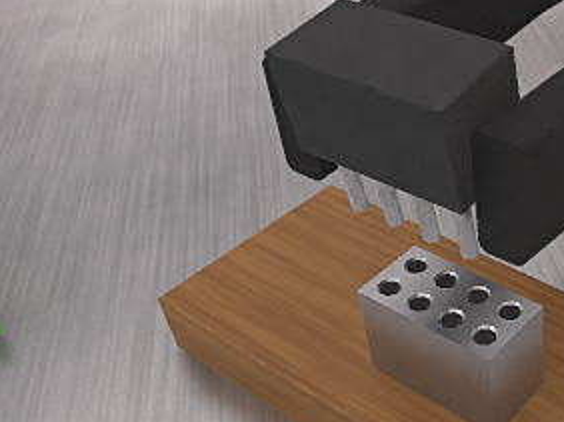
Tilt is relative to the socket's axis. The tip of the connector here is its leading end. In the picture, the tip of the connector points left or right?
right

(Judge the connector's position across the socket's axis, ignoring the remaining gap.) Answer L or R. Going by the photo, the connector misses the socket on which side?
L

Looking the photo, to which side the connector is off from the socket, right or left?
Left

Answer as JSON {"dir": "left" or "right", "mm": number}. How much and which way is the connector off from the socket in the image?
{"dir": "left", "mm": 1.9}

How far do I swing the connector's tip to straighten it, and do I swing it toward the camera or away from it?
5.5°, toward the camera

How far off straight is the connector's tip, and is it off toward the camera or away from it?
5.5°, away from the camera

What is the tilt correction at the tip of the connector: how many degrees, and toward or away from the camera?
5.5° toward the camera

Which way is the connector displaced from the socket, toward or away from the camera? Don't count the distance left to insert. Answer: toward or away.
toward

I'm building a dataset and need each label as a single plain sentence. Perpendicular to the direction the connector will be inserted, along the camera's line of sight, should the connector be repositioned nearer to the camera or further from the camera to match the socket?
It should be repositioned further from the camera.

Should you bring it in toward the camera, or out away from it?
Out away from it
